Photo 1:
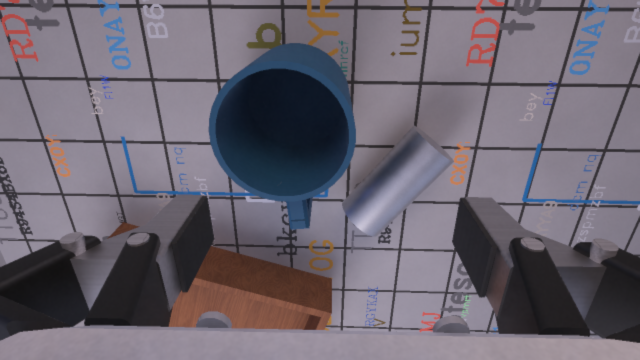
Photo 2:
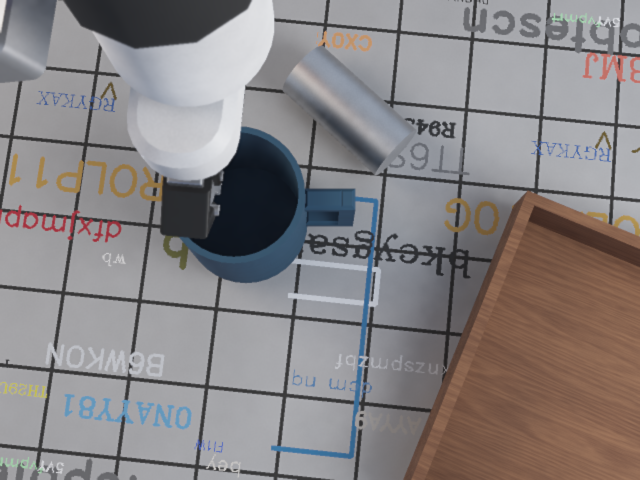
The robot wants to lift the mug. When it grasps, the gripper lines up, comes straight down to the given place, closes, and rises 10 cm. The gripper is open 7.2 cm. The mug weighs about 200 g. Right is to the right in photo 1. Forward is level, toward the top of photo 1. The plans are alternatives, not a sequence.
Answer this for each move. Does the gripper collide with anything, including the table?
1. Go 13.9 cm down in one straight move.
Yes
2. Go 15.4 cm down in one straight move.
Yes
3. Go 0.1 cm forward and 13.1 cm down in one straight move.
Yes
